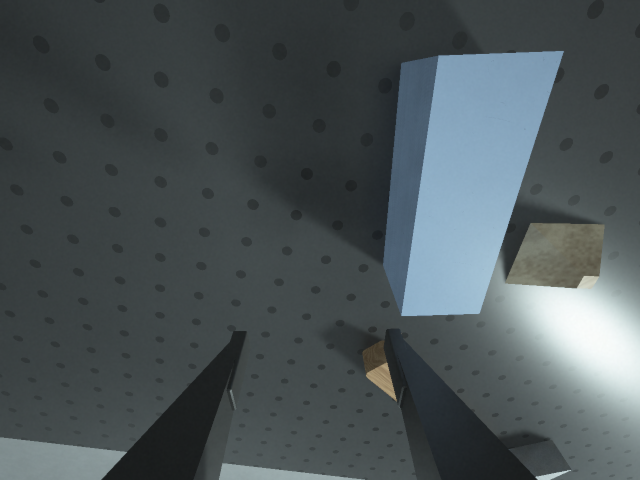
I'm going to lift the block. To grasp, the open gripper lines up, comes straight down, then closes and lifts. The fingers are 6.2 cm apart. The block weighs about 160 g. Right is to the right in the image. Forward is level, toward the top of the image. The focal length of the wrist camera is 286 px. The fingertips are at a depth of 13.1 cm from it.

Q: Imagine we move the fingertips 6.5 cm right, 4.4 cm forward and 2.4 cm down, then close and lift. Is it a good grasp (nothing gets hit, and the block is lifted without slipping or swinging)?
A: Yes.

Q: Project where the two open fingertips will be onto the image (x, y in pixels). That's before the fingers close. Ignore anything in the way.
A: [389, 230] and [523, 229]

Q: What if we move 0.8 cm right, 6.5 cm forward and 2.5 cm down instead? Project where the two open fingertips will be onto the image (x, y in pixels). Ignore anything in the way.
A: [260, 185] and [406, 184]

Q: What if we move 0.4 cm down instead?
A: [251, 333] and [382, 331]
